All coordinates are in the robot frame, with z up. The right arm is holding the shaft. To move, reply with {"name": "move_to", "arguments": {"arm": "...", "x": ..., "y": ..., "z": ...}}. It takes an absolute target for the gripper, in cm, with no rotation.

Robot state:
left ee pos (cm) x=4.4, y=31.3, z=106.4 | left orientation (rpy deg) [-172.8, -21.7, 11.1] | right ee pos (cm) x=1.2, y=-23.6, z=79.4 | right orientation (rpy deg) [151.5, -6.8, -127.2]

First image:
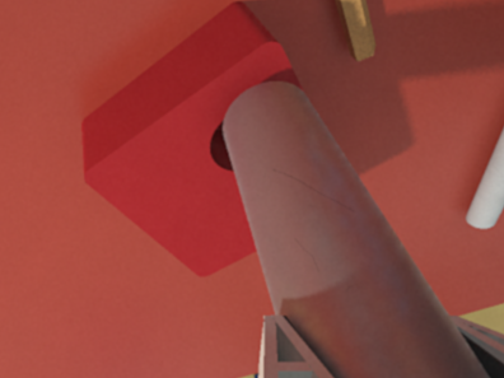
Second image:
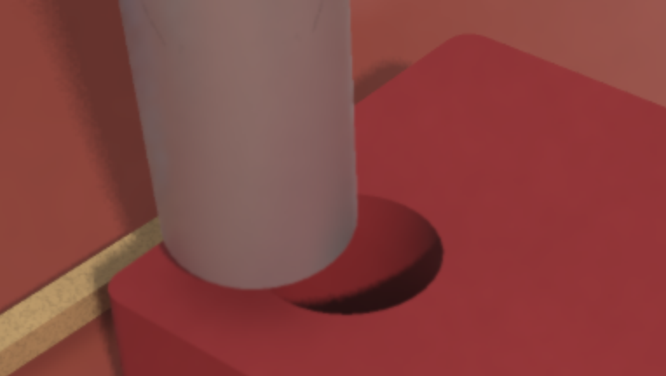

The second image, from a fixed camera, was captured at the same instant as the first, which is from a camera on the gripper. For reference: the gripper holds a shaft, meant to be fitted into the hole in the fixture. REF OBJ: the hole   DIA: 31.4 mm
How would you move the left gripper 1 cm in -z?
{"name": "move_to", "arguments": {"arm": "left", "x": 4.4, "y": 31.3, "z": 105.4}}

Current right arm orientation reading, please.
[151.5, -6.8, -127.2]
